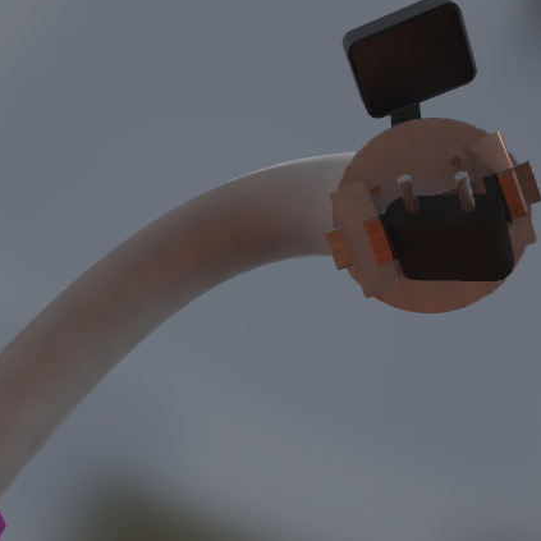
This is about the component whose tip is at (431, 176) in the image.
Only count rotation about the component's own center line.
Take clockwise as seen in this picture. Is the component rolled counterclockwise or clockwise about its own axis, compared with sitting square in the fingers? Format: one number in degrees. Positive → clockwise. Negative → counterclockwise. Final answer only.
27
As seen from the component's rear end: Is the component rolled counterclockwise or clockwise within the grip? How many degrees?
Counterclockwise, 27°
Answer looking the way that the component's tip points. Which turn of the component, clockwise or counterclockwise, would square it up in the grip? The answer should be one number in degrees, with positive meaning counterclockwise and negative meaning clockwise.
-27
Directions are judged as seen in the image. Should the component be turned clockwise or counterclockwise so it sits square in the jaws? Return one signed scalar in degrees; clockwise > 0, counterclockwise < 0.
-27
